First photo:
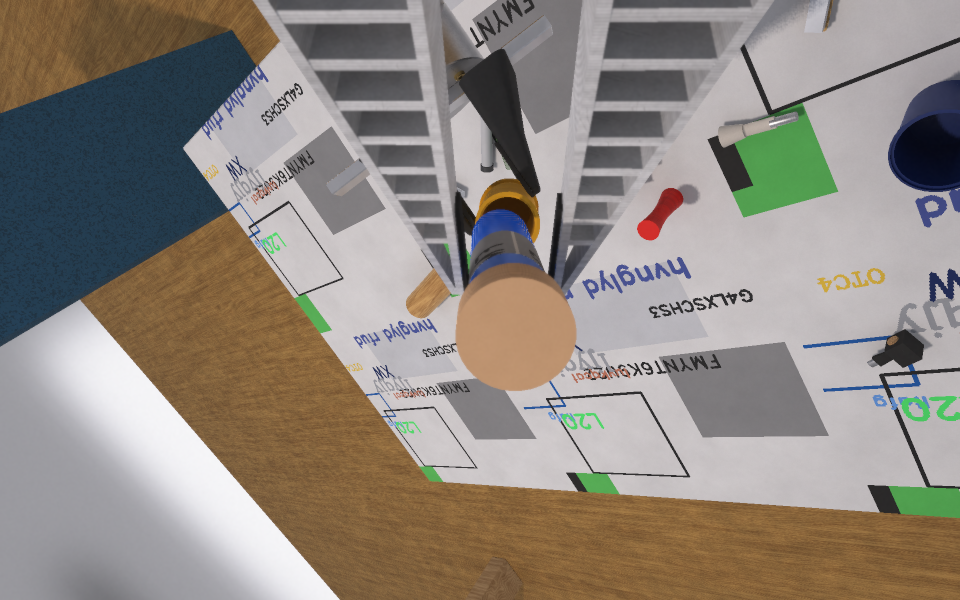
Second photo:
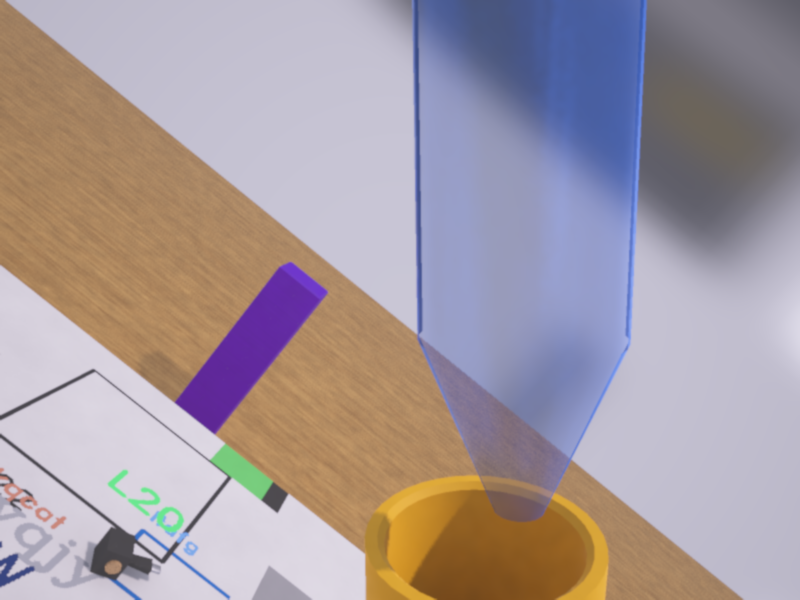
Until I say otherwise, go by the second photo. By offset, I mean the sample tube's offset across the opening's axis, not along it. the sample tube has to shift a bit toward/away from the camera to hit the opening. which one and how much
away, 1 mm
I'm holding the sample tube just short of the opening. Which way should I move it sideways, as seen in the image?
Left.
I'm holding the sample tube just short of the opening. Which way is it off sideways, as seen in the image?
Right.
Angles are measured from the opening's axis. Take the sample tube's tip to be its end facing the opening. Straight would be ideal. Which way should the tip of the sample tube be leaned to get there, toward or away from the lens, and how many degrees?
Away from the lens, 4°
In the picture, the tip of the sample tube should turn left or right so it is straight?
left
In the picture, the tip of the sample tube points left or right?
right
